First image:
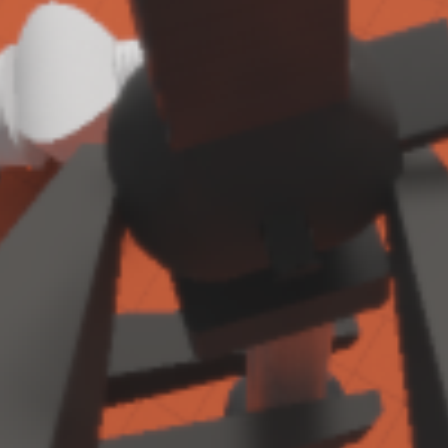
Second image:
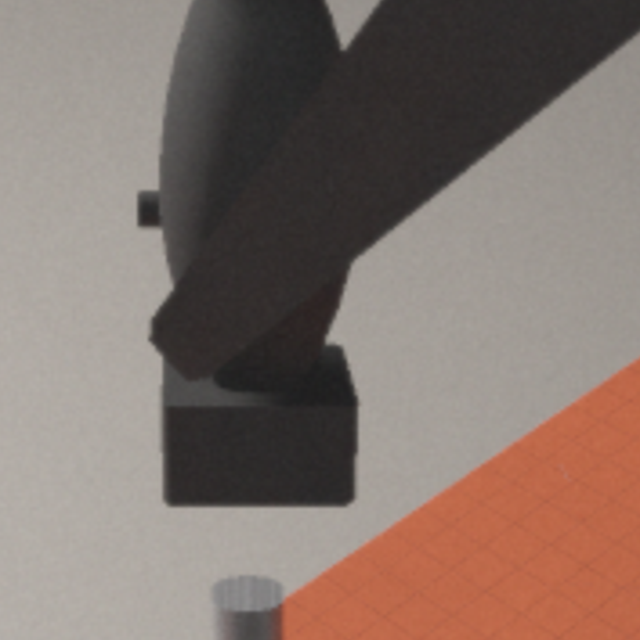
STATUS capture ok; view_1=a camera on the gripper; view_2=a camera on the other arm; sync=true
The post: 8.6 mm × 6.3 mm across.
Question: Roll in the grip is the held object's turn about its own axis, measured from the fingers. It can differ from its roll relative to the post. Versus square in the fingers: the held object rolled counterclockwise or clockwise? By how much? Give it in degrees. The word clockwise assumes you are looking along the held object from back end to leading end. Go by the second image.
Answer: Counterclockwise, 16.8°

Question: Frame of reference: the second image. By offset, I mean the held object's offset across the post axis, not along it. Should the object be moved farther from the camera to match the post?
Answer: Yes

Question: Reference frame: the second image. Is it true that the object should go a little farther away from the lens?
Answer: Yes

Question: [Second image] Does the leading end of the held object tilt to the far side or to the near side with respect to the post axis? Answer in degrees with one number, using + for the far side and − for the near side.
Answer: +3.0

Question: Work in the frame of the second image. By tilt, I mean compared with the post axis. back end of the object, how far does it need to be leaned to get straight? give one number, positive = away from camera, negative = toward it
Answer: +3.0°

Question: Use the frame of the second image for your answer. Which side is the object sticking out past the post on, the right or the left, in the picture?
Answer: right
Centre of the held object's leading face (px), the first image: (268, 254)
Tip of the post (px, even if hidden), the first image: (291, 285)
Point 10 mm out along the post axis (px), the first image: (292, 246)
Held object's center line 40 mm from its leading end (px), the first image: (242, 57)
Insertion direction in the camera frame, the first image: [0.03, 0.46, 0.89]
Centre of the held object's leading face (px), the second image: (256, 470)
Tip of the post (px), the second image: (247, 593)
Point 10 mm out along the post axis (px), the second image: (247, 482)
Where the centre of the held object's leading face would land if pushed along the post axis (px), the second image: (255, 603)
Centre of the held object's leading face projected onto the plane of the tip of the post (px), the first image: (268, 299)

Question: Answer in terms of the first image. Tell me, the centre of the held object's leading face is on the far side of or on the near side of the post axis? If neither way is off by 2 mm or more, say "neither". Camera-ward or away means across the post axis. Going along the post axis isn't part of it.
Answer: neither

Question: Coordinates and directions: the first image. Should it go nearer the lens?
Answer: No
